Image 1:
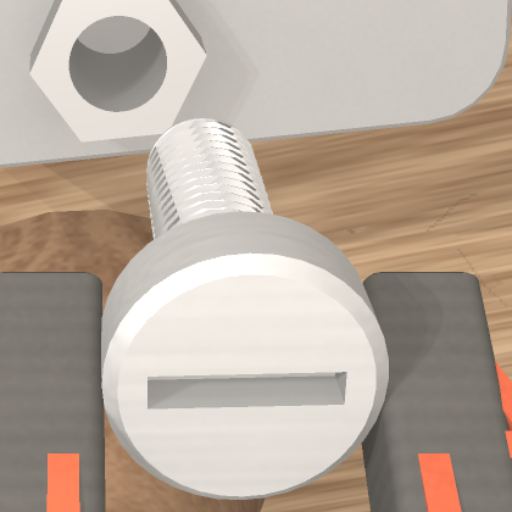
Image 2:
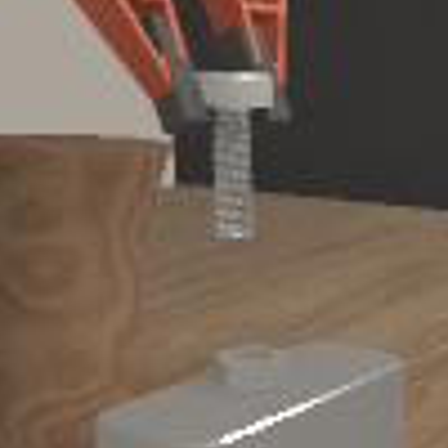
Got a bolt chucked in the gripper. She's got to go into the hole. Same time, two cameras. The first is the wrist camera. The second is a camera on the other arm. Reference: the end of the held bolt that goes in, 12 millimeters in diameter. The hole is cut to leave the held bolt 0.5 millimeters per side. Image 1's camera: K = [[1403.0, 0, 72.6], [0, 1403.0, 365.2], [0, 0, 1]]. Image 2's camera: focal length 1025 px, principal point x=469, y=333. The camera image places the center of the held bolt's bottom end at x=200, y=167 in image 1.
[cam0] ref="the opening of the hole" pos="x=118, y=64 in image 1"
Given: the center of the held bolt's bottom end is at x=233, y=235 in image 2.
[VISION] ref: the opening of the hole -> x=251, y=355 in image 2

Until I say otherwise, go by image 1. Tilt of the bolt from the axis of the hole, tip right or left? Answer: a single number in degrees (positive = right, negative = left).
0.9
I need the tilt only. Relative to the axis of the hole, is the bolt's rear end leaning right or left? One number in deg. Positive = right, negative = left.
-0.9
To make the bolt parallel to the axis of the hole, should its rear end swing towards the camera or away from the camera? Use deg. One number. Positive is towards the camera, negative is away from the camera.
0.4
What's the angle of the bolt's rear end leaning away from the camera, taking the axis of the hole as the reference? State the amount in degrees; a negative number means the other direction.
0.4
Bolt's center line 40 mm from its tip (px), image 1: x=238, y=349
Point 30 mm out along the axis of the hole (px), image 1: x=129, y=145
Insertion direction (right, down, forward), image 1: [-0.01, -0.49, 0.87]
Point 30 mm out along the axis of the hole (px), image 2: x=250, y=260
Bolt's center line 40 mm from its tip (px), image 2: x=231, y=97
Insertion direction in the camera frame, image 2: [-0.04, 0.97, 0.25]
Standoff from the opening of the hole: 38.6 mm
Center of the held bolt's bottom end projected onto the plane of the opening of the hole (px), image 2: x=235, y=360
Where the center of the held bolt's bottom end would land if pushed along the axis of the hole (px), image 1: x=173, y=59
